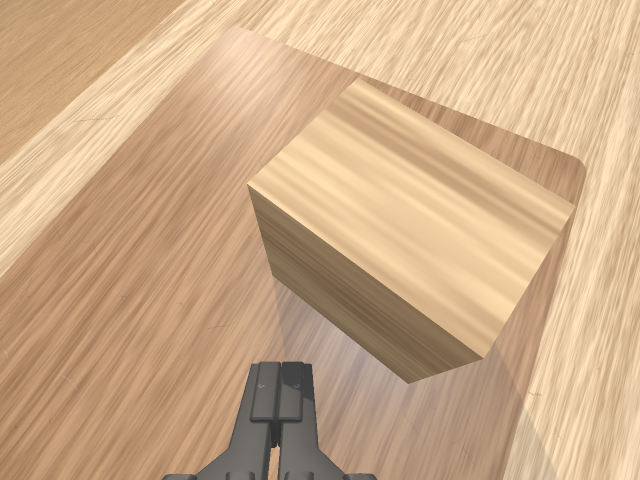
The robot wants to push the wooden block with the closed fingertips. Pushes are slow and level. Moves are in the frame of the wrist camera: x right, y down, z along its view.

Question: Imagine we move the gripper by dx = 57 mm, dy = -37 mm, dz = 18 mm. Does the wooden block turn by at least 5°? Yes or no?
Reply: Yes

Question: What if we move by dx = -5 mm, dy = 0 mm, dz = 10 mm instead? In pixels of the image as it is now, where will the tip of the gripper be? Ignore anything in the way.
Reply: (270, 365)

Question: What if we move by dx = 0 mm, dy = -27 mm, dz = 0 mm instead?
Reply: (282, 293)

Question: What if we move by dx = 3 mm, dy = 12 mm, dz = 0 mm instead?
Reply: (290, 412)
